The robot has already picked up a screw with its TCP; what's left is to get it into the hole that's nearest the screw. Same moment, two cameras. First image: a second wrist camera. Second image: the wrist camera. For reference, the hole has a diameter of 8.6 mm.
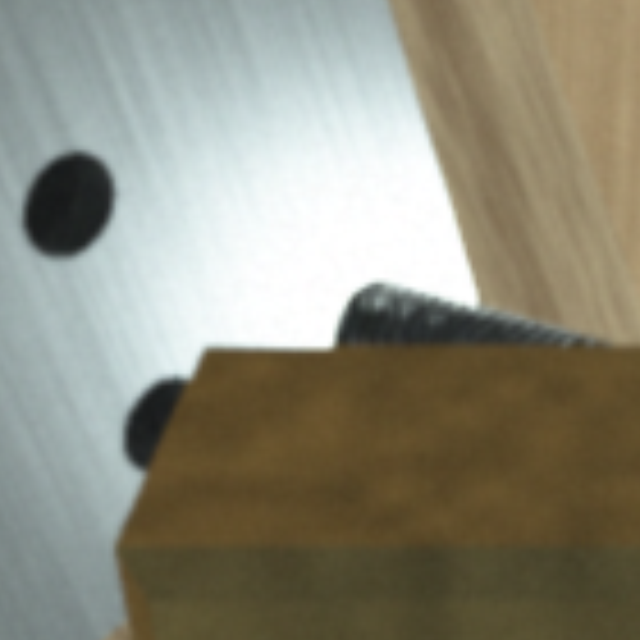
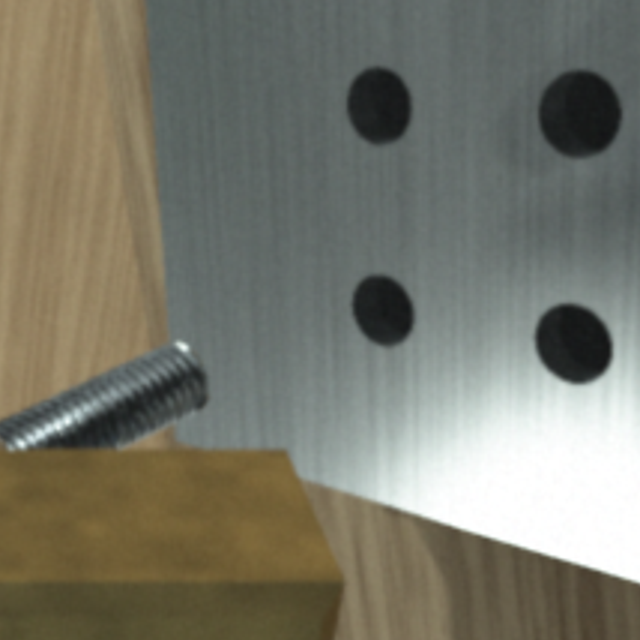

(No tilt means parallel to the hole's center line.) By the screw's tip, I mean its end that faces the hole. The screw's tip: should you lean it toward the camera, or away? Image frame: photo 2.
away
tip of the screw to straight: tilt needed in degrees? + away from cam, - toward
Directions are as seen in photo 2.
+3.8°
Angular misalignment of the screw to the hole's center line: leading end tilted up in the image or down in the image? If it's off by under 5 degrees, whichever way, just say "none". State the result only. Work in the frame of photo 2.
none
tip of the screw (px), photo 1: (369, 331)
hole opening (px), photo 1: (69, 205)
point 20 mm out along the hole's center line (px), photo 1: (247, 279)
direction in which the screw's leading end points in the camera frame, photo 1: [-0.82, -0.21, 0.54]
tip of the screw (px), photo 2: (185, 376)
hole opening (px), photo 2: (382, 310)
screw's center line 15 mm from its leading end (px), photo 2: (76, 428)
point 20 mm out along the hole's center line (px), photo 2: (264, 357)
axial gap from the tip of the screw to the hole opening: 31.3 mm
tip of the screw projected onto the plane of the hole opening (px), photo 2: (377, 301)
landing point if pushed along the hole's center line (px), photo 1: (81, 210)
